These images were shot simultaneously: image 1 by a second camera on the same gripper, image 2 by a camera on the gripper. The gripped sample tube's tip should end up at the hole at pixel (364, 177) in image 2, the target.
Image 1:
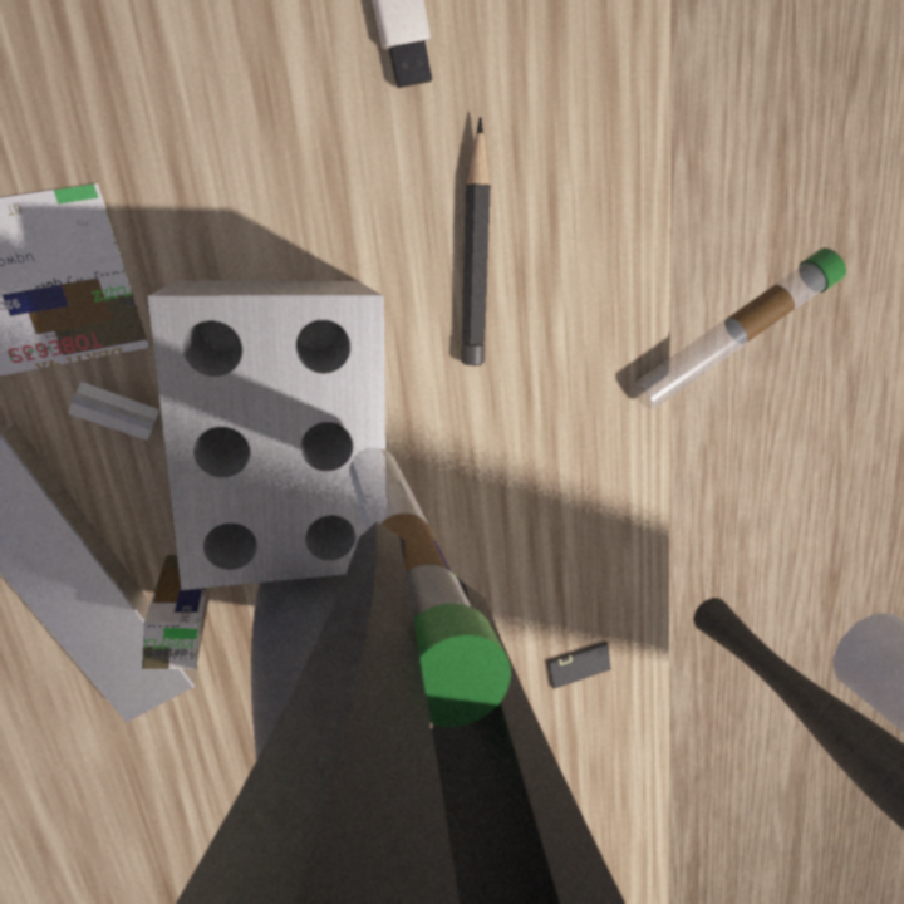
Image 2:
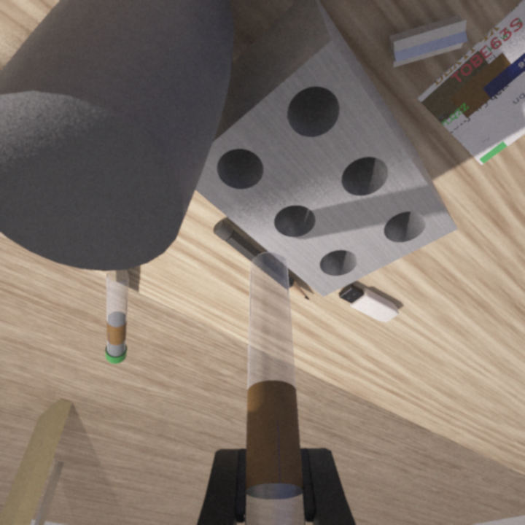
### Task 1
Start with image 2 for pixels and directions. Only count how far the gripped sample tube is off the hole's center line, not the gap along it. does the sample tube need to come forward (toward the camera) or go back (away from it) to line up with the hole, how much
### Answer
forward, 18.0 mm
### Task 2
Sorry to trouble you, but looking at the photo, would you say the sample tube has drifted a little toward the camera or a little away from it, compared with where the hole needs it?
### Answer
away
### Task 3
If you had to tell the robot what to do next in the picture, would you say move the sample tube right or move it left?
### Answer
I'd say move it right.
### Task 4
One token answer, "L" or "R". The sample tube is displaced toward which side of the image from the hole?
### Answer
L
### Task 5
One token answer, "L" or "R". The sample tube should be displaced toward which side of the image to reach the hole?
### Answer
R
